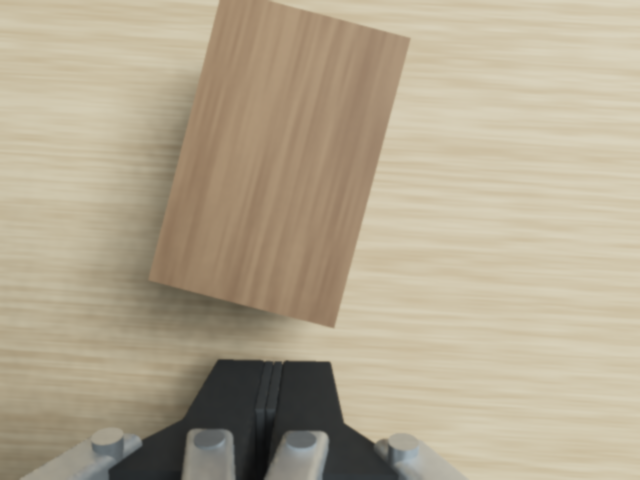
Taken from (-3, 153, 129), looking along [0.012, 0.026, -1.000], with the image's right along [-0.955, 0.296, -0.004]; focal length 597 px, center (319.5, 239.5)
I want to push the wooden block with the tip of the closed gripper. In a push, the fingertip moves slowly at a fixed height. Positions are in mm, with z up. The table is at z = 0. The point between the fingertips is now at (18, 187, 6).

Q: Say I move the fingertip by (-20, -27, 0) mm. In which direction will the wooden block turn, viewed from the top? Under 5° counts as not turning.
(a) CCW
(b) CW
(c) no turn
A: a

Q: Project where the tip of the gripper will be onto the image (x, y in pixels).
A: (325, 257)

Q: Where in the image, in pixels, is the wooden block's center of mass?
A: (285, 169)

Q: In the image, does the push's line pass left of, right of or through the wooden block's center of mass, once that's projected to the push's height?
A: Right of it
